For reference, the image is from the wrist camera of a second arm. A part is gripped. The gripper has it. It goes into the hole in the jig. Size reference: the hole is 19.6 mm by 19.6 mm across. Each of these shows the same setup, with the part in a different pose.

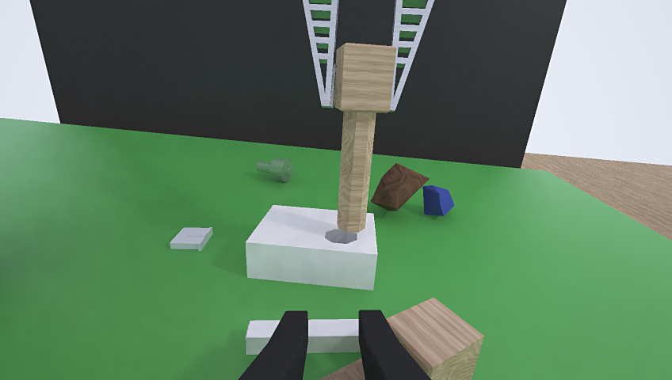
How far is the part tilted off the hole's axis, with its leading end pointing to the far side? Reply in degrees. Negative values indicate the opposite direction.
0
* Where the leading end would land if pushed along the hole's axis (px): (349, 235)
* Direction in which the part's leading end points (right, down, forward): [-0.05, 0.94, 0.34]

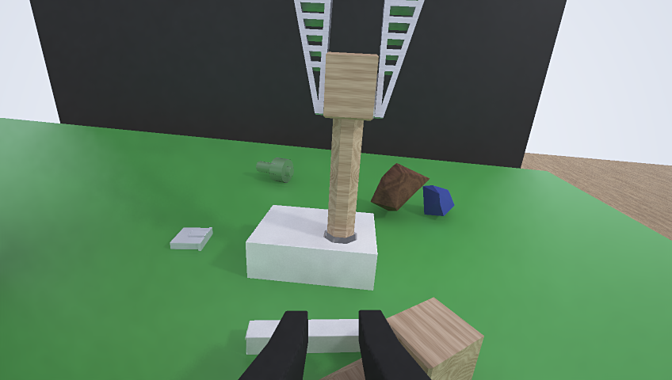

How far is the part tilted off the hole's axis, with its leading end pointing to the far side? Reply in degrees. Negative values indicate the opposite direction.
0
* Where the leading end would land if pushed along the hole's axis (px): (340, 235)
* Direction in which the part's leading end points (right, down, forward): [-0.05, 0.94, 0.33]

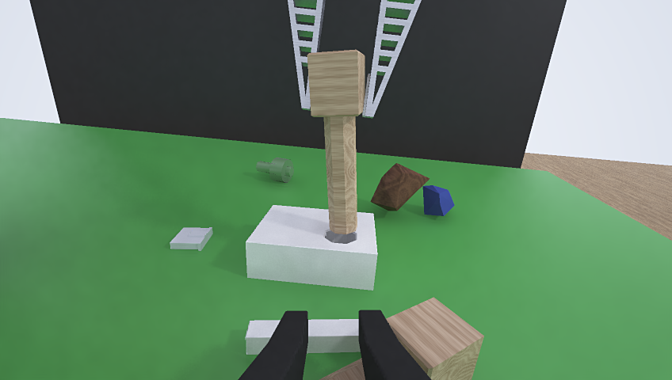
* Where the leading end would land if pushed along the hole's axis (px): (343, 233)
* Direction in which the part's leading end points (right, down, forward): [0.04, 0.94, 0.33]

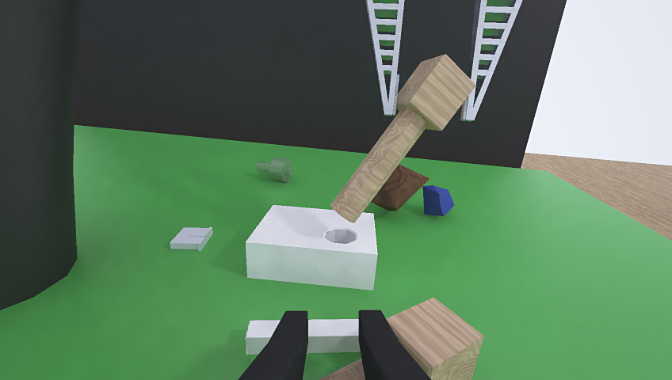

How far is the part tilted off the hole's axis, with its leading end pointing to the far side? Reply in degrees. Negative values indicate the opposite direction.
-14
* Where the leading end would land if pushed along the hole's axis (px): (340, 239)
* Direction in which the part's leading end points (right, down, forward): [-0.59, 0.80, 0.10]

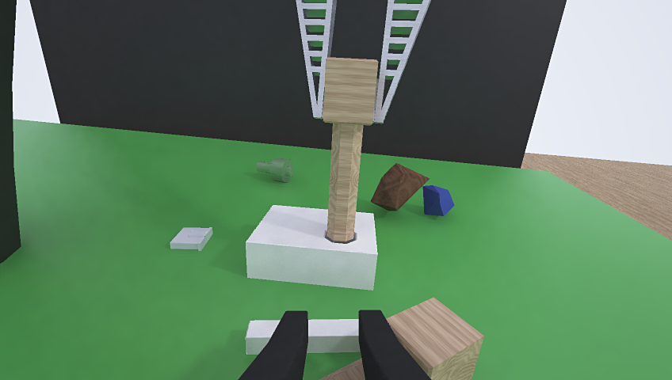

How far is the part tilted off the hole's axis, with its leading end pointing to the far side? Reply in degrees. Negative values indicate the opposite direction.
0
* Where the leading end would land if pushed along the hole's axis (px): (340, 235)
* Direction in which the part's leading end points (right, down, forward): [-0.05, 0.94, 0.33]

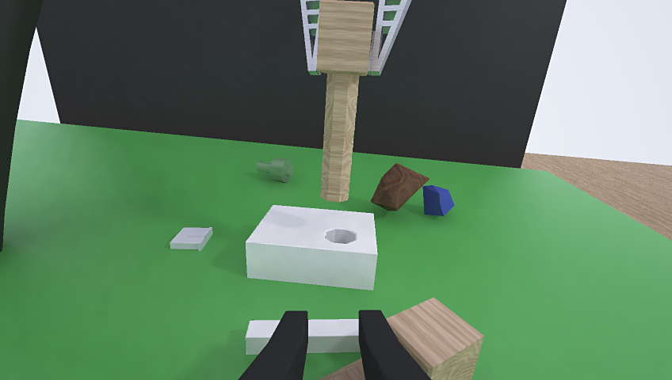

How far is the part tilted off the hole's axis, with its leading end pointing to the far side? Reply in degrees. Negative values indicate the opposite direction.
0
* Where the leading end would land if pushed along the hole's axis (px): (332, 232)
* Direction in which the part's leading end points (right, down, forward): [-0.07, 0.94, 0.34]

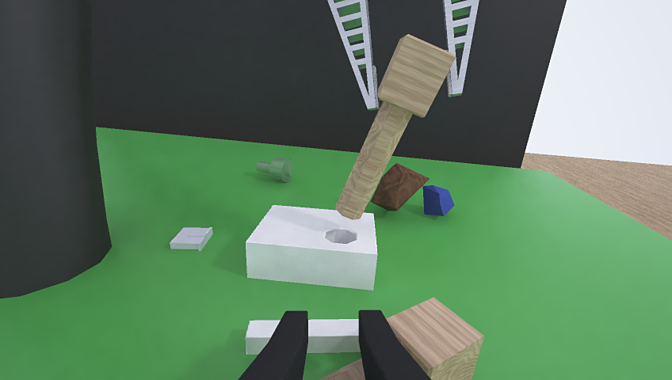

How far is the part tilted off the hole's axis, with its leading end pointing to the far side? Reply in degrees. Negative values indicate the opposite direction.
+5
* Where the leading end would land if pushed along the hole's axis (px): (346, 231)
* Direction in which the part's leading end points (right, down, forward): [-0.36, 0.84, 0.40]
